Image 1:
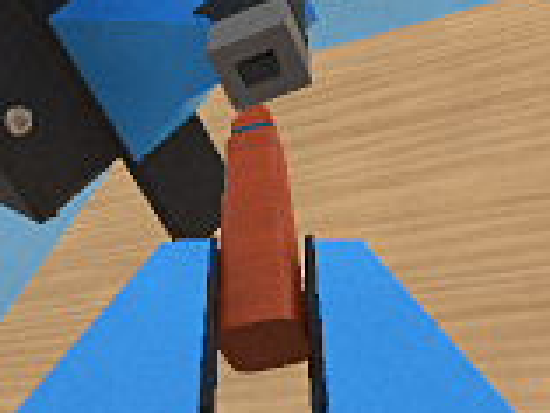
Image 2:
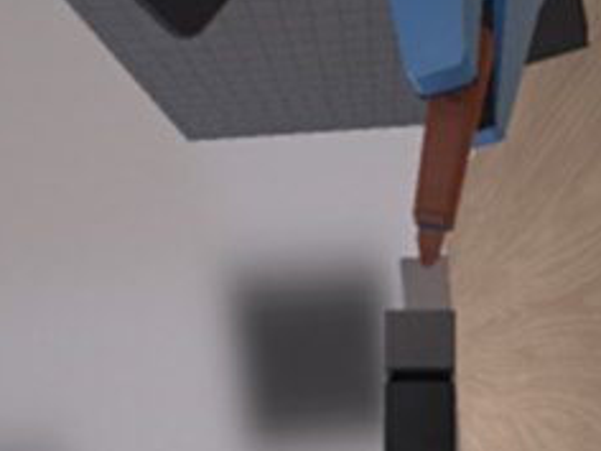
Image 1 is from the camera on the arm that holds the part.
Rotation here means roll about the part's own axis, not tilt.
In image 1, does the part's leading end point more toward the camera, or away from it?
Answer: away

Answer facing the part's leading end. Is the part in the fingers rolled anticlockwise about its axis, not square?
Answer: no
